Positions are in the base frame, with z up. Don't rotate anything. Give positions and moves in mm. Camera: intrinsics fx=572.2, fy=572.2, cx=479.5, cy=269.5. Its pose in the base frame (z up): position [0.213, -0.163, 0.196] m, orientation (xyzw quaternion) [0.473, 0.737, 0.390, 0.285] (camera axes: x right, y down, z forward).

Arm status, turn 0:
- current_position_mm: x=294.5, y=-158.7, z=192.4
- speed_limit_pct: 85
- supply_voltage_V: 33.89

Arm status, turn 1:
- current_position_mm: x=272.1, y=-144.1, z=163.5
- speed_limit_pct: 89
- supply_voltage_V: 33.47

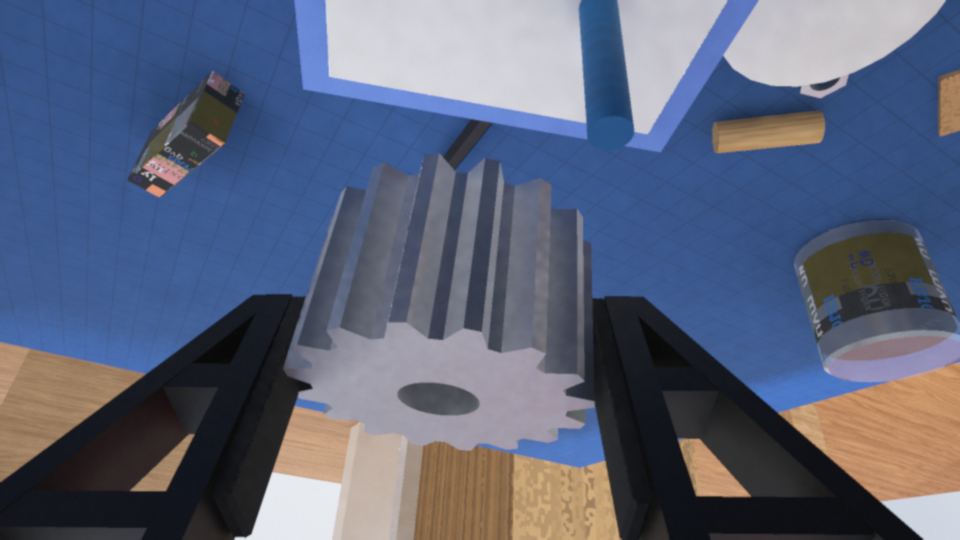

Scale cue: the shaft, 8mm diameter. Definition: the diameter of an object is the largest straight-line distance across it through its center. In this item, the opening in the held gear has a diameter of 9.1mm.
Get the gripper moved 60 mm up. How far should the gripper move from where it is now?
x=0.0, y=0.0, z=60.0
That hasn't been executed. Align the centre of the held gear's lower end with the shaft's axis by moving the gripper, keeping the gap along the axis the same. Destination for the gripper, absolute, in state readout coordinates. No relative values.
x=271.2, y=-119.1, z=163.5
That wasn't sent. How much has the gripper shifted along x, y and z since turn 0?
x=-22.4, y=14.6, z=-28.9
